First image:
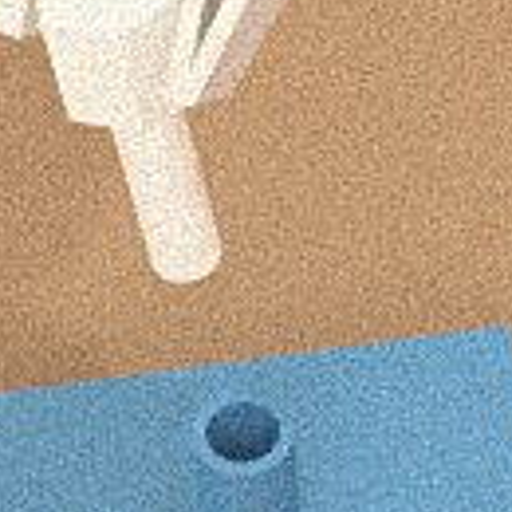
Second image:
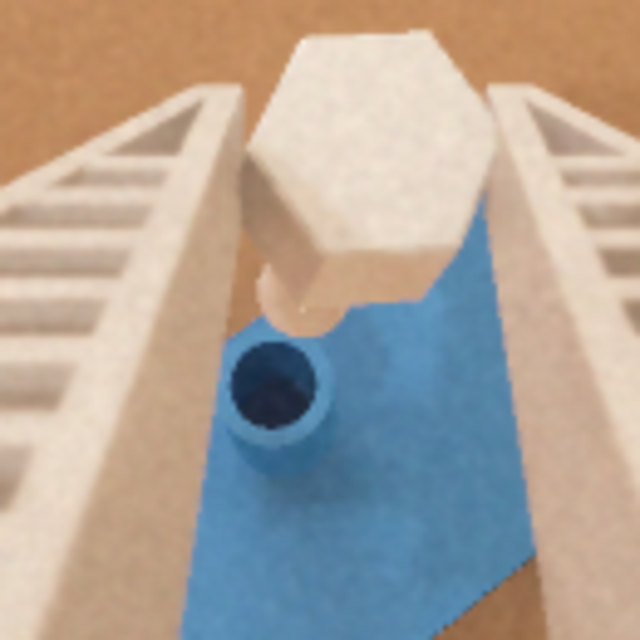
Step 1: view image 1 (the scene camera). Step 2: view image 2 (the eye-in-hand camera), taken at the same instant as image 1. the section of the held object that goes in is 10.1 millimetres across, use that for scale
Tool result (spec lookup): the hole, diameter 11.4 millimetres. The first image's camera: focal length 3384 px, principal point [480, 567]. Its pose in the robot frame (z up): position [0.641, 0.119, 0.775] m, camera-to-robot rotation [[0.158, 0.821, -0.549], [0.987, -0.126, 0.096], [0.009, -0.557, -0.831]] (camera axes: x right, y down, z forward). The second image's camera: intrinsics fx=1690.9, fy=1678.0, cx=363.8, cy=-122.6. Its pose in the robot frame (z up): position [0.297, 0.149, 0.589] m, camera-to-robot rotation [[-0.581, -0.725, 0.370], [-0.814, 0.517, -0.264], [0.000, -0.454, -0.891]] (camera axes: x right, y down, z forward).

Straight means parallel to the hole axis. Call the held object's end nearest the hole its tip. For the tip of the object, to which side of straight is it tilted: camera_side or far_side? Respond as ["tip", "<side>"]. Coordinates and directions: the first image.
["tip", "camera_side"]

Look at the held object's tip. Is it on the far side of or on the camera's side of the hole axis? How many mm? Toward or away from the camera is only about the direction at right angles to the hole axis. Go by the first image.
1 mm to the far side

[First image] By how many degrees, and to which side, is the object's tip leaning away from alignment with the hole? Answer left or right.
7 degrees, right

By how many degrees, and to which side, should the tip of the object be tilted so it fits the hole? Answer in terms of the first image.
7° to the left
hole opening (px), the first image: [242, 432]
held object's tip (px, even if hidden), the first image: [187, 258]
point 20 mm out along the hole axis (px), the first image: [236, 351]
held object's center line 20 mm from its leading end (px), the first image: [159, 159]
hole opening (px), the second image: [273, 384]
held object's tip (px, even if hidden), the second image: [303, 292]
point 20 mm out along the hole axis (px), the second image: [265, 354]
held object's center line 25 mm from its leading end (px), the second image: [333, 232]
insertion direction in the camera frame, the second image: [0.00, 0.45, 0.89]
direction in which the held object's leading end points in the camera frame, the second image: [-0.15, 0.45, 0.88]
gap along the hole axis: 41 mm
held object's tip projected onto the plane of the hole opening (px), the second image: [313, 365]
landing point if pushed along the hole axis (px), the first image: [204, 431]

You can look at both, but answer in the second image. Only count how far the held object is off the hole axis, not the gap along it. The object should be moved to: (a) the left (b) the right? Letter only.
a
